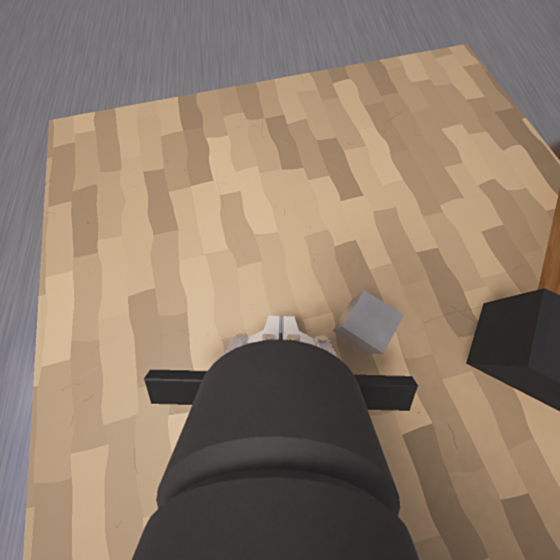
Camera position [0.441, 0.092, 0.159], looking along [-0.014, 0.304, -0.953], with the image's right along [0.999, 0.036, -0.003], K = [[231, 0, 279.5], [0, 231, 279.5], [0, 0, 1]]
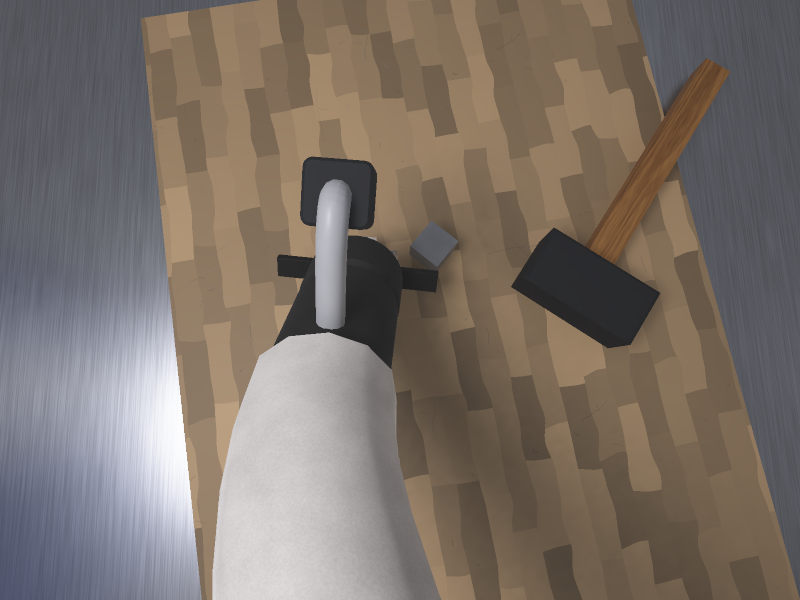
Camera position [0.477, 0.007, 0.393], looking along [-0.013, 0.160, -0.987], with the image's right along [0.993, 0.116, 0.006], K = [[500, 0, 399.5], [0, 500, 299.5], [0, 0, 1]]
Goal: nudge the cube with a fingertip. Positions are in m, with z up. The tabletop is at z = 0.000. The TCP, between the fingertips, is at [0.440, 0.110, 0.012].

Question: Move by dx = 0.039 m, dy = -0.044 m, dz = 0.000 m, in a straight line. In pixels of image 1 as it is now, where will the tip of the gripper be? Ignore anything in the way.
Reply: [346, 403]

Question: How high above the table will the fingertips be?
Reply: 0.012 m

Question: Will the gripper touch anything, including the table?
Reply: No

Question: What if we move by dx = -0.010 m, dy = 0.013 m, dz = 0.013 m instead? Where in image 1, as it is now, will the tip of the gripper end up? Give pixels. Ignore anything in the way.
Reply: [266, 298]

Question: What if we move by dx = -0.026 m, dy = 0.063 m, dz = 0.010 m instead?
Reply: [246, 226]

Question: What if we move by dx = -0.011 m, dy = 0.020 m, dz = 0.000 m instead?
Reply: [265, 292]

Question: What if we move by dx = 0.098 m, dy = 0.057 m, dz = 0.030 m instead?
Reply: [453, 223]

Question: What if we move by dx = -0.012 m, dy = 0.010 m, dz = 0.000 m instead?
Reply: [263, 307]

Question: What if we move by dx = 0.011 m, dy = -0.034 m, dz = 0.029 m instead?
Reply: [301, 389]
